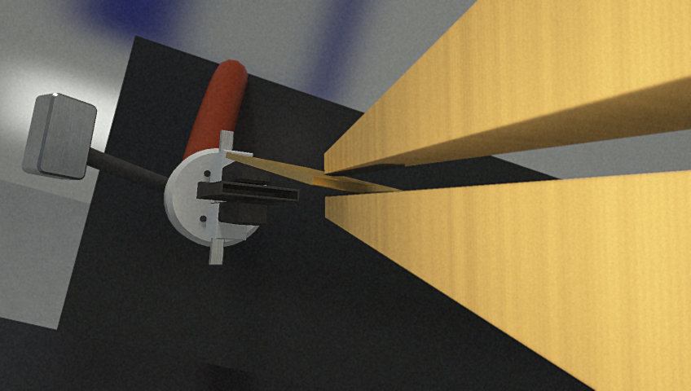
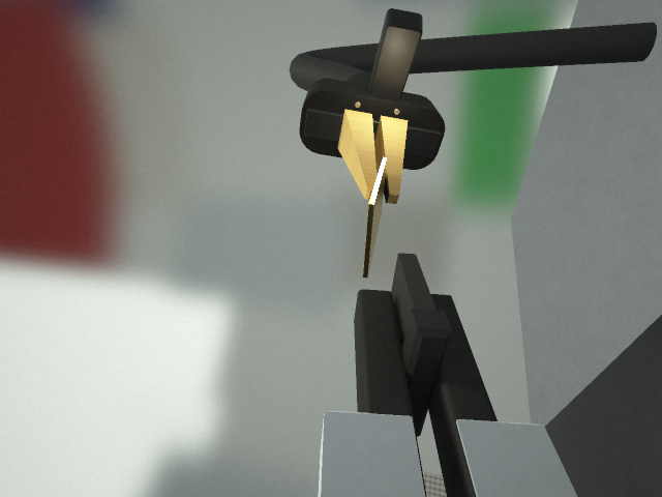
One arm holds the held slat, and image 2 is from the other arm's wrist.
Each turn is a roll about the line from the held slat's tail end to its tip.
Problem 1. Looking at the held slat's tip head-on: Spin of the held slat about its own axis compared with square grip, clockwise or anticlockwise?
Anticlockwise
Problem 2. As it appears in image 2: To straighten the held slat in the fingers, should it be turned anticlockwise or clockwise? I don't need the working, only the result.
Clockwise
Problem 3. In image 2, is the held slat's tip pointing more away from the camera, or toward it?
Toward
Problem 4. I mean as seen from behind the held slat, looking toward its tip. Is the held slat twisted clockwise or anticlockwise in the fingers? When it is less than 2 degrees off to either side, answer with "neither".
Clockwise
